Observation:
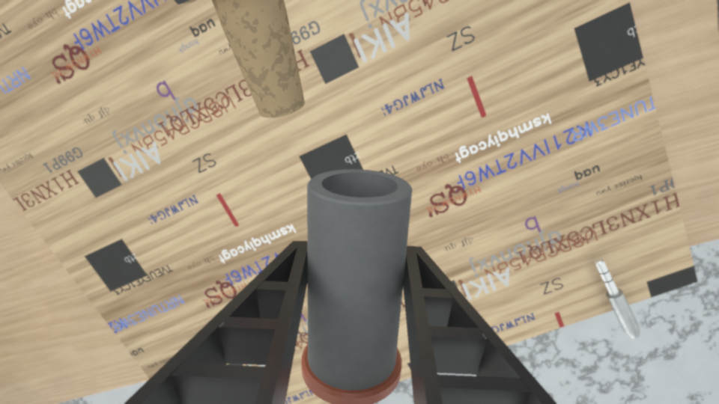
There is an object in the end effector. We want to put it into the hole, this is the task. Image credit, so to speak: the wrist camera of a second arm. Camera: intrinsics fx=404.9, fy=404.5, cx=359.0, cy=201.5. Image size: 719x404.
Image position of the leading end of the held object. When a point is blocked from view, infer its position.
(282, 107)
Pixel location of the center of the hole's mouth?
(359, 183)
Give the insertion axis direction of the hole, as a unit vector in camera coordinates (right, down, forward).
[-0.04, 0.93, 0.37]
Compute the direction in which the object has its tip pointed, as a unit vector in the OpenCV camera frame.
[0.18, 0.80, 0.57]
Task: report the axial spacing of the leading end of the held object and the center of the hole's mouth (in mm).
10 mm
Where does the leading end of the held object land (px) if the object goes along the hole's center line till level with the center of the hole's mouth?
(283, 147)
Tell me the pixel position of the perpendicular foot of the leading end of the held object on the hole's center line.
(362, 133)
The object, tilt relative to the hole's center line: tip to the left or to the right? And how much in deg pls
Right, 14 deg
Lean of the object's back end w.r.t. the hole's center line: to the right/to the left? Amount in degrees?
Left, 14 deg
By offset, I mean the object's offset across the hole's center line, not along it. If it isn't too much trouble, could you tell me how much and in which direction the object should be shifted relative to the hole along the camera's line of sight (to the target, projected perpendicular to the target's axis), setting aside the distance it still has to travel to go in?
29 mm toward the camera
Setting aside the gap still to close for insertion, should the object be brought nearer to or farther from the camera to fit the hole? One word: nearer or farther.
nearer
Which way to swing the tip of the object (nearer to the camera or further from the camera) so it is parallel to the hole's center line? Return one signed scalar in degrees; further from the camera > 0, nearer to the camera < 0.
-13
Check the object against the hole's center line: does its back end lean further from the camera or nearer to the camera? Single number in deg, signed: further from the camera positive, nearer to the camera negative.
-13
